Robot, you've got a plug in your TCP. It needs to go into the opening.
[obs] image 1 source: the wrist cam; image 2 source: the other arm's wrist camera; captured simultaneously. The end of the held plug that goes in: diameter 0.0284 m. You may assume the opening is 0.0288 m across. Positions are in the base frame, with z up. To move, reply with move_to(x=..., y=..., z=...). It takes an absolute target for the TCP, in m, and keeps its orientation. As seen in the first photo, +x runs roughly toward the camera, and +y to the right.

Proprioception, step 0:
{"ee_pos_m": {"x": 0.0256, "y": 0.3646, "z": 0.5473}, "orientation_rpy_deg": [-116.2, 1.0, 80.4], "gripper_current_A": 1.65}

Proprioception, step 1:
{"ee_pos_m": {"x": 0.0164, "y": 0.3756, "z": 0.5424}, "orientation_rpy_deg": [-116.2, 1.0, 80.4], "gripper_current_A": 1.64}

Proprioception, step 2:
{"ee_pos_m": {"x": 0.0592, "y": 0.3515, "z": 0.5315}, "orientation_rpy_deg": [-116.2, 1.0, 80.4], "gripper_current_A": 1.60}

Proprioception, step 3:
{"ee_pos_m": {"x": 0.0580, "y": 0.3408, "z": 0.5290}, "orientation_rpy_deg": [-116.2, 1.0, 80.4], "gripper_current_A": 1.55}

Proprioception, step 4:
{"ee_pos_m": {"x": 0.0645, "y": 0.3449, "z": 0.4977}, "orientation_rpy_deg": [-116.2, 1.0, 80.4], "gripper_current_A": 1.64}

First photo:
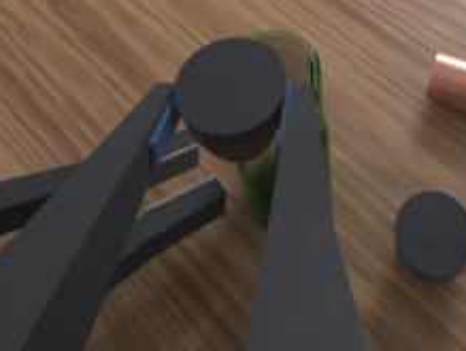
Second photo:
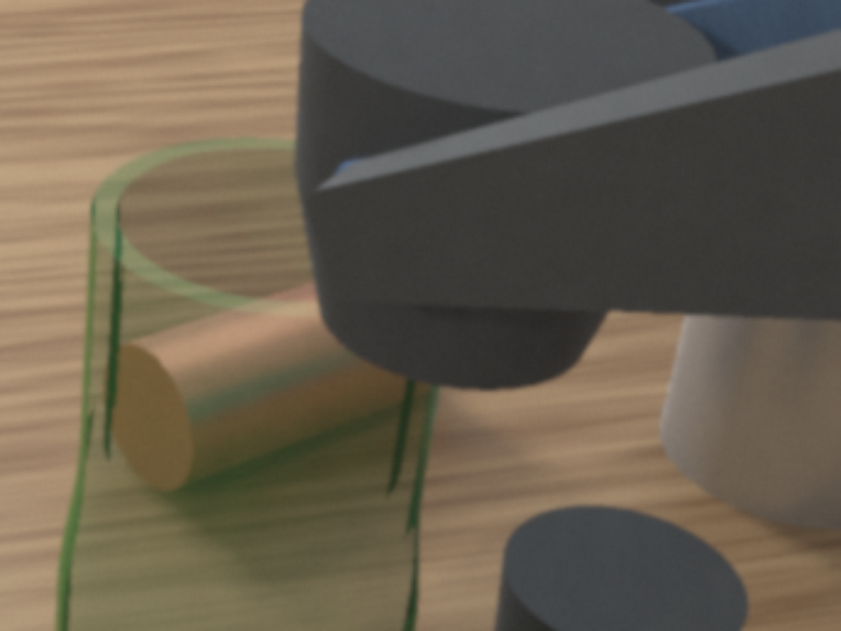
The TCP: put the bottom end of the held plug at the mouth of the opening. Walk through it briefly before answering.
Now at {"x": 0.0645, "y": 0.3449, "z": 0.4977}
Move by {"x": -0.0185, "y": 0.0098, "z": -0.0003}
x: 0.0645 - 0.0185 = 0.0460
y: 0.3449 + 0.0098 = 0.3547
z: 0.4977 - 0.0003 = 0.4974
Final answer: move_to(x=0.0460, y=0.3547, z=0.4974)

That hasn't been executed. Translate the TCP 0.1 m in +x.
move_to(x=0.1645, y=0.3449, z=0.4977)
